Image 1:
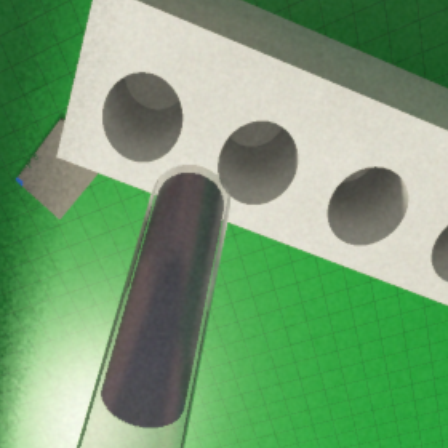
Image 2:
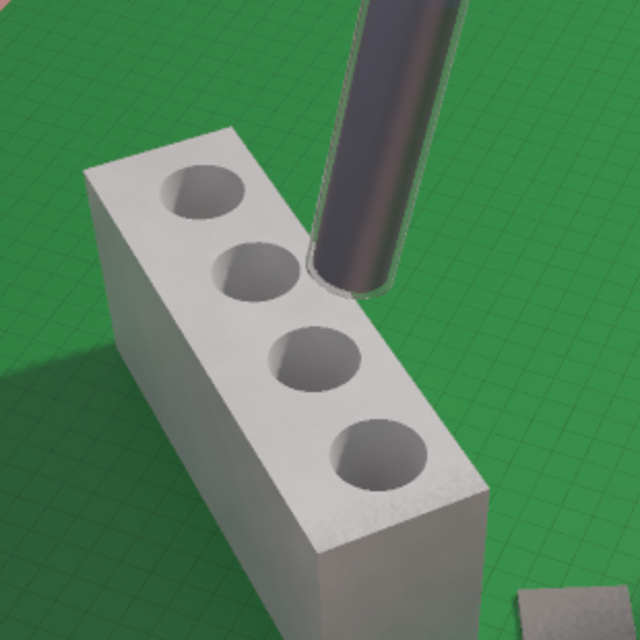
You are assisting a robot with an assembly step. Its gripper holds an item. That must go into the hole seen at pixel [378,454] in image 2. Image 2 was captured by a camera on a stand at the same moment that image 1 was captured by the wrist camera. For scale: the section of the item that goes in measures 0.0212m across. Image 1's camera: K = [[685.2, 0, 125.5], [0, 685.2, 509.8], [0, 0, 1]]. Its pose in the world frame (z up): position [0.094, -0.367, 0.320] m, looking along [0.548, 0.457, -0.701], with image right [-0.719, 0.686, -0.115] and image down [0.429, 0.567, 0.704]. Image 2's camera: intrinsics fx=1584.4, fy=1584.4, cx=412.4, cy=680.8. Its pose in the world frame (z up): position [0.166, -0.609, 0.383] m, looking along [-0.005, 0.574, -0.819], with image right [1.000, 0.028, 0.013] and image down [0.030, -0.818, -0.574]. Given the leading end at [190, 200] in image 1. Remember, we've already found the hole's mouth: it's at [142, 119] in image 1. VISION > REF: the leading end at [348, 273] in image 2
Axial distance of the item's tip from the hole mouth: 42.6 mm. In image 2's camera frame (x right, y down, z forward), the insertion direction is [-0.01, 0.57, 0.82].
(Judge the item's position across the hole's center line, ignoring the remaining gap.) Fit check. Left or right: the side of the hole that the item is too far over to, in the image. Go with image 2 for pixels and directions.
Left
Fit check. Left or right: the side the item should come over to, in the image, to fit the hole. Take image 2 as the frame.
Right
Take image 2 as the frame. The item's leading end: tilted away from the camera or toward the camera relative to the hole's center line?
Toward
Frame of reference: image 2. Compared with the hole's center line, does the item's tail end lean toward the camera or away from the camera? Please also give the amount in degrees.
Away, 5°
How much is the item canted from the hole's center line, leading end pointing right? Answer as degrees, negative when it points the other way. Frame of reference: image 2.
-13
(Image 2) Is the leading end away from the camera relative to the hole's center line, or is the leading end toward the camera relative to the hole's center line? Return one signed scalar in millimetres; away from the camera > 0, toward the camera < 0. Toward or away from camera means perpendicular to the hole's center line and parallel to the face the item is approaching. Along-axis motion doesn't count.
17.6
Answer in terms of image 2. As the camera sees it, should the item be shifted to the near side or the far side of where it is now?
the near side
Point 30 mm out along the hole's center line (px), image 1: [131, 152]
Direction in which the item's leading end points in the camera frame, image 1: [0.19, -0.83, 0.52]
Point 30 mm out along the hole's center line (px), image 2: [377, 366]
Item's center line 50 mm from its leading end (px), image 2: [396, 78]
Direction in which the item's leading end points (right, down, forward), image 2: [-0.23, 0.64, 0.74]
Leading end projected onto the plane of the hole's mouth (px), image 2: [352, 404]
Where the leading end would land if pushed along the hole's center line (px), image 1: [197, 147]
